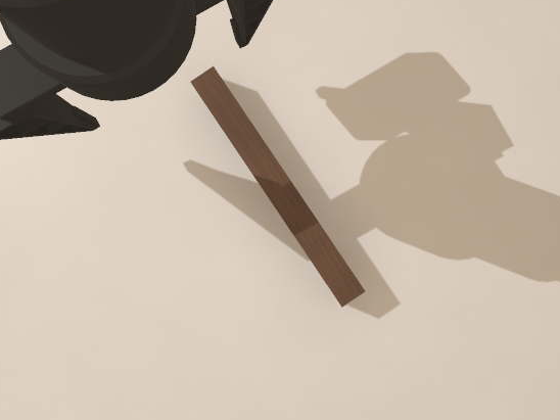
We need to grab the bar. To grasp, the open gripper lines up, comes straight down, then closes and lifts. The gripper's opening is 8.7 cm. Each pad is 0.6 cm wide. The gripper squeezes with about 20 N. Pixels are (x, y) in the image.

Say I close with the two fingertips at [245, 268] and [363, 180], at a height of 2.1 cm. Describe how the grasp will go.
It's held firmly, and lifts cleanly.
